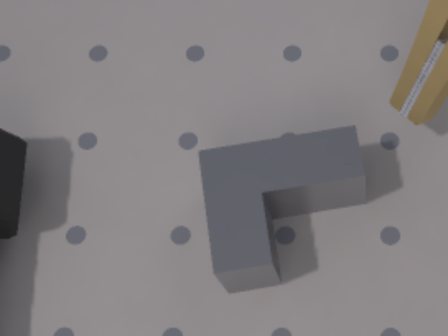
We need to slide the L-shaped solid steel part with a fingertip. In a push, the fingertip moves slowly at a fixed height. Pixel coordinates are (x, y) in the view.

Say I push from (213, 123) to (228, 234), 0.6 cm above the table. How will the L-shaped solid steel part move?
It slides, and turns counterclockwise by about 35° (seen from above).
